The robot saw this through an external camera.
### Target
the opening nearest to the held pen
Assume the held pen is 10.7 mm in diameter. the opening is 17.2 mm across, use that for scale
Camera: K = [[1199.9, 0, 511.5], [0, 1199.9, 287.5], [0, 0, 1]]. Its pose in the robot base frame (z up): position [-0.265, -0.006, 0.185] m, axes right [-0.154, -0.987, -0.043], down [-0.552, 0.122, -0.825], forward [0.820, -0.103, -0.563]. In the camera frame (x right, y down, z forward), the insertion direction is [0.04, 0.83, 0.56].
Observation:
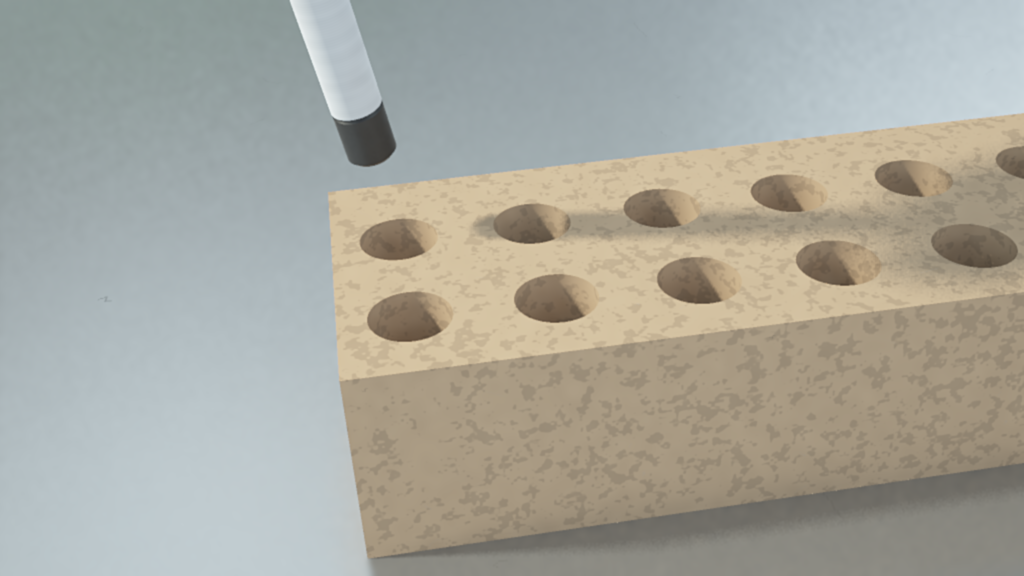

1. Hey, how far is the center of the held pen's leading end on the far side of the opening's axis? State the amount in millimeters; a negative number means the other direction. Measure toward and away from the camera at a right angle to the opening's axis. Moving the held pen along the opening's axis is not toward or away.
+3.1
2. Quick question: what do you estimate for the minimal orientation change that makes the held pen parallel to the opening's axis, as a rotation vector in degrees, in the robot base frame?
[10, 5, 0]
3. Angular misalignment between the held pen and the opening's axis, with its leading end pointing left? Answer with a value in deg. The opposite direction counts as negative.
-10
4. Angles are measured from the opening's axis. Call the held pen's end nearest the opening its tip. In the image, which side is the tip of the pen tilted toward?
Right
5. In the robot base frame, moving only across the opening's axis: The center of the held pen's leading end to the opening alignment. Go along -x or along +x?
-x
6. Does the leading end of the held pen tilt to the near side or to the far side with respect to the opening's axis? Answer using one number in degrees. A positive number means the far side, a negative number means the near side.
+6
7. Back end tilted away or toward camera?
toward
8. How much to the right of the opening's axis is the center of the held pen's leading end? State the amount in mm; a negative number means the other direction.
-3.3
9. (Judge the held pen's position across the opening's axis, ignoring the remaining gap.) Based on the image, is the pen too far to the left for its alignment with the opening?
Yes
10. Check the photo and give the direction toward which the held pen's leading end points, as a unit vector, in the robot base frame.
[0.09, -0.18, -0.98]
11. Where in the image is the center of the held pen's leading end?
[373, 154]
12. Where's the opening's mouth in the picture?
[398, 239]
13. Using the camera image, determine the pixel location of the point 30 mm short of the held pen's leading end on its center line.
[330, 30]
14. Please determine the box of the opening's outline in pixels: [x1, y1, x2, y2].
[359, 218, 437, 260]
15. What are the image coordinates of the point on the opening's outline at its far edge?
[396, 219]
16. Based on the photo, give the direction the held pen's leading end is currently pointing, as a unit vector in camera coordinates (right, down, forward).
[0.20, 0.73, 0.65]
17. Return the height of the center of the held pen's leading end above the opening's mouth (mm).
19.6 mm
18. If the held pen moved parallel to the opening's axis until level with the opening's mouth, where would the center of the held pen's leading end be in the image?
[382, 233]
